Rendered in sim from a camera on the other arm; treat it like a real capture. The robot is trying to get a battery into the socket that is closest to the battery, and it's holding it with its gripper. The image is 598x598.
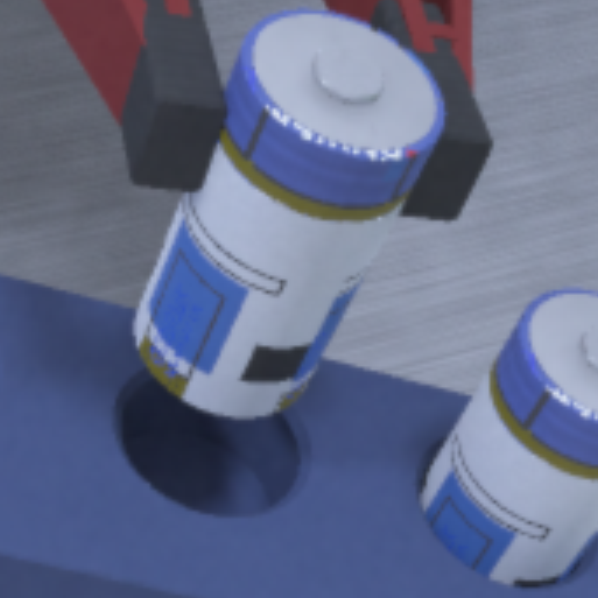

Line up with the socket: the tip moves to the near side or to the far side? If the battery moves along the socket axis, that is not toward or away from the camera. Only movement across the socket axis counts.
near side

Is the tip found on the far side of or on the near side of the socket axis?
far side

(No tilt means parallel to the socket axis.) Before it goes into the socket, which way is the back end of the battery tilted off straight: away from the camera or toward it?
The back end is tilted 2° toward the camera.

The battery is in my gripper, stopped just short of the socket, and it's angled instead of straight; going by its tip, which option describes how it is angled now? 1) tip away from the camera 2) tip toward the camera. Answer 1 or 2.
1

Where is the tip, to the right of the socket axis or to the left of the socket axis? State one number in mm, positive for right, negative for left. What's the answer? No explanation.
-4

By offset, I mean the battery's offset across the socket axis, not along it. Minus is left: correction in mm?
4 mm

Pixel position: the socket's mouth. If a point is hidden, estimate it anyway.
x=214, y=435

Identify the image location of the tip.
x=223, y=346

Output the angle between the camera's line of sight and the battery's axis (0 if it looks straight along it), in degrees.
44

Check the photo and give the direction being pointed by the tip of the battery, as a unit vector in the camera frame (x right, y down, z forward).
[-0.33, 0.59, 0.74]

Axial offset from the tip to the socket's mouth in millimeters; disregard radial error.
12 mm

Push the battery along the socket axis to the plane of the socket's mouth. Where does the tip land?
x=200, y=401

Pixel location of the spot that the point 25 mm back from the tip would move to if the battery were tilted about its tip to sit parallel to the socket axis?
x=276, y=218
